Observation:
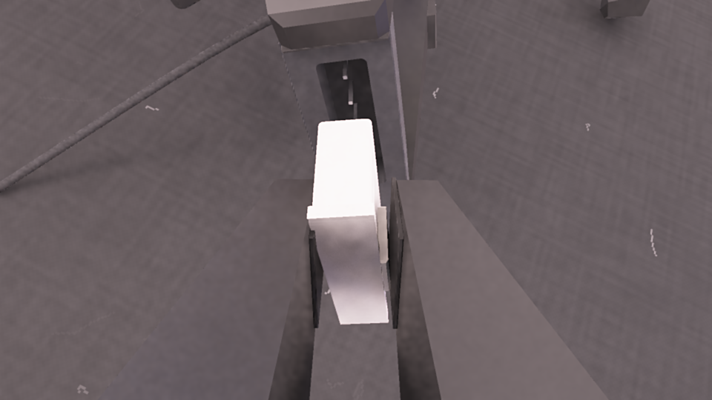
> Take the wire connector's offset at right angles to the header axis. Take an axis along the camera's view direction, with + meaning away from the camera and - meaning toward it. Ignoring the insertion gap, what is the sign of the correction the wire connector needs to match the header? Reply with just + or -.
-

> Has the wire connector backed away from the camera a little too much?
Yes

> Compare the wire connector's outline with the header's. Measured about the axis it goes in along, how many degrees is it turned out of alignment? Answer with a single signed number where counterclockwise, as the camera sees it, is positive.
-3 degrees

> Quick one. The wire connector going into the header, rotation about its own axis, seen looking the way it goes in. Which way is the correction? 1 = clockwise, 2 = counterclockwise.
2

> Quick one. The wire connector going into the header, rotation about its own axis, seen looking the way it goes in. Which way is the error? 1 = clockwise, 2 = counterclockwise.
1

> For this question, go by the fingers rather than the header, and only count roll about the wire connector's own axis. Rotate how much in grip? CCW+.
-6°

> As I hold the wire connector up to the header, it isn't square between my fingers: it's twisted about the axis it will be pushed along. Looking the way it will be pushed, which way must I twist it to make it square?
Clockwise
